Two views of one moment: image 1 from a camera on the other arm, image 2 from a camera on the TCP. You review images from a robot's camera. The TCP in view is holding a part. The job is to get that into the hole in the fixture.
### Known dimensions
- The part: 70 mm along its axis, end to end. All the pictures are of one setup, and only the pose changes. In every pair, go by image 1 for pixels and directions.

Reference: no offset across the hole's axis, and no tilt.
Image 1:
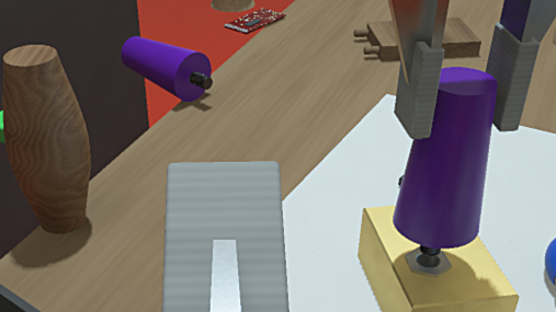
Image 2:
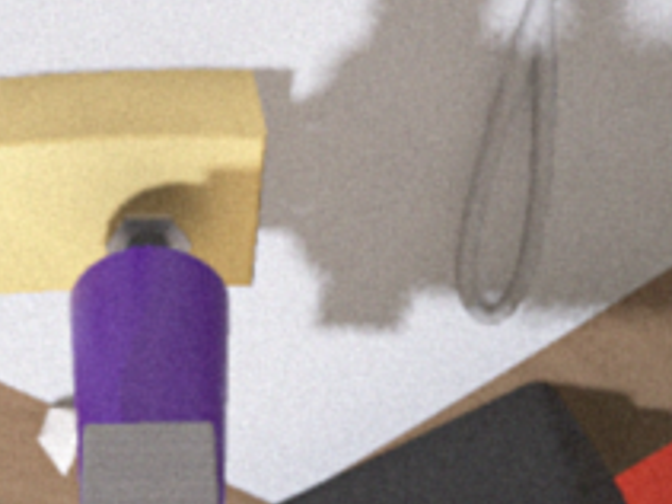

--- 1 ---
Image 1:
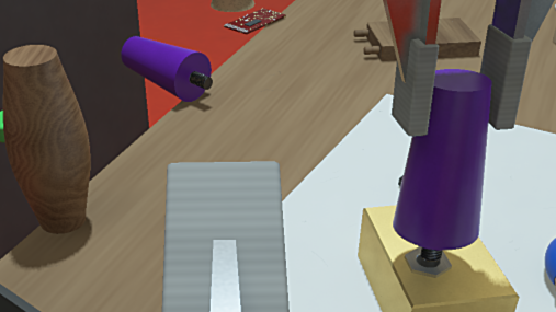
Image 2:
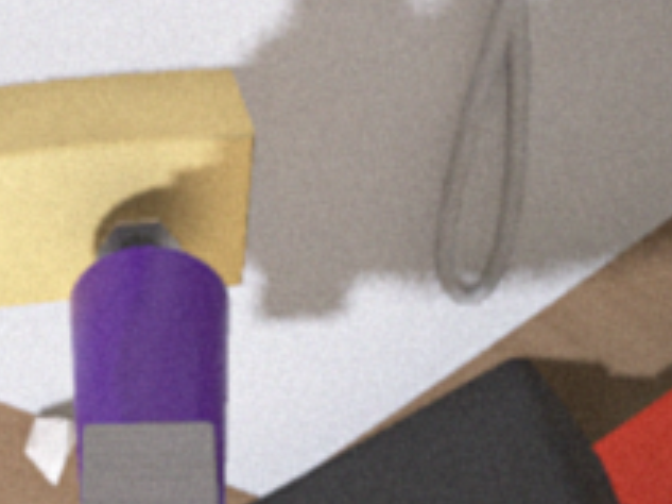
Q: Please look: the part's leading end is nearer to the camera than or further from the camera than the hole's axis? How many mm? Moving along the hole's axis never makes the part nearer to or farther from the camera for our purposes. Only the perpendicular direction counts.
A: nearer, 1 mm
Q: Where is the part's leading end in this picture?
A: (430,256)
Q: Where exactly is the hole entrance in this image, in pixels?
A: (428,260)
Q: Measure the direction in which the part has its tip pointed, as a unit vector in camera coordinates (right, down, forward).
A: [0.03, 0.84, 0.54]

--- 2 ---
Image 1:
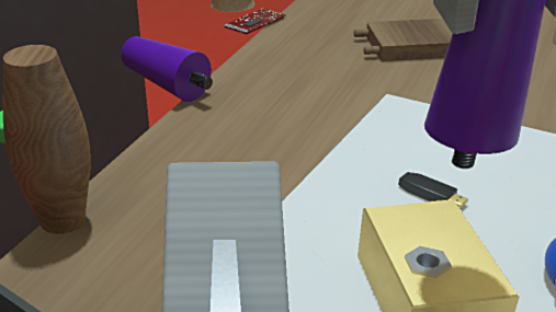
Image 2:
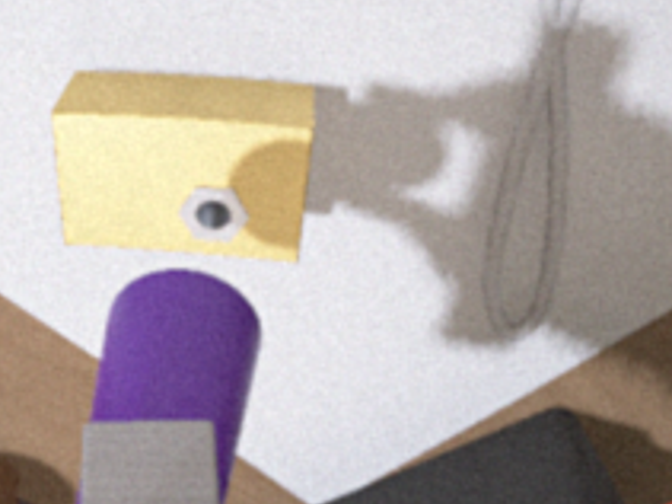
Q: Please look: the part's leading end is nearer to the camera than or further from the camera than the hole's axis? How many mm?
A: further, 4 mm
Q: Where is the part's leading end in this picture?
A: (462,163)
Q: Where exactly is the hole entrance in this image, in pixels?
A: (428,260)
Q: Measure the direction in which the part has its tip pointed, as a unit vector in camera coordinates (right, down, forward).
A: [-0.02, 0.79, 0.61]
